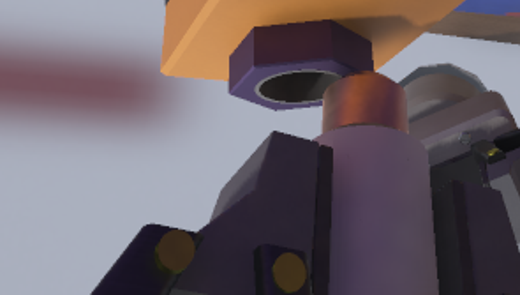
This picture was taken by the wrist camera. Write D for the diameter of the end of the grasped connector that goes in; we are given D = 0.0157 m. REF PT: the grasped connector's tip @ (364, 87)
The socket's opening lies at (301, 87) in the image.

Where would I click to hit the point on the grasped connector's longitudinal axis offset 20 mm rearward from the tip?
(365, 192)
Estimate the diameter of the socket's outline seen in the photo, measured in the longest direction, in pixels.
85
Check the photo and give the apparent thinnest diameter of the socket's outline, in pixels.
30
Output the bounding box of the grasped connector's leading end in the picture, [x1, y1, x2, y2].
[336, 70, 393, 102]
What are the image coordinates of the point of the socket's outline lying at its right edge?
(343, 84)
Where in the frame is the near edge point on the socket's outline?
(299, 71)
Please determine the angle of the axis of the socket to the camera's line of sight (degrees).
70
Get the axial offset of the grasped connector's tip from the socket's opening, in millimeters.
1.4
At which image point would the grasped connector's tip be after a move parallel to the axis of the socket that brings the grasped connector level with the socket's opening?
(364, 80)
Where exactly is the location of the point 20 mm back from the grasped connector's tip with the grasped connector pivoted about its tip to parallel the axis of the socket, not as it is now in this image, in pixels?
(375, 200)
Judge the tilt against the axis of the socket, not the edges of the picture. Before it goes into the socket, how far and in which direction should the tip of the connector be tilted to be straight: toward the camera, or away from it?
13° toward the camera
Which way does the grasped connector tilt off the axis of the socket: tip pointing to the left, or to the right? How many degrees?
5 degrees right
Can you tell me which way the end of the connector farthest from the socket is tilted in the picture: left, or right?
Left
